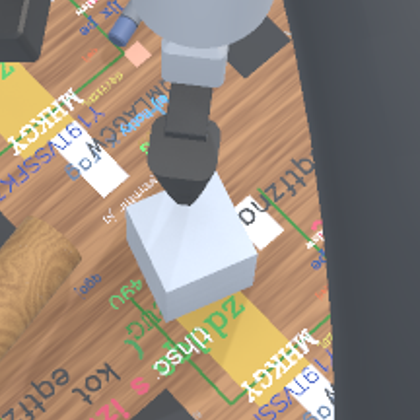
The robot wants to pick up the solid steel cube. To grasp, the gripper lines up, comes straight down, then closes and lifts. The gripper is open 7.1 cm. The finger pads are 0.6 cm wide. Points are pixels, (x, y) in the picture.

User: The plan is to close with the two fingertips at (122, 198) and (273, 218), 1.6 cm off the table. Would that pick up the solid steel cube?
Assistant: No.
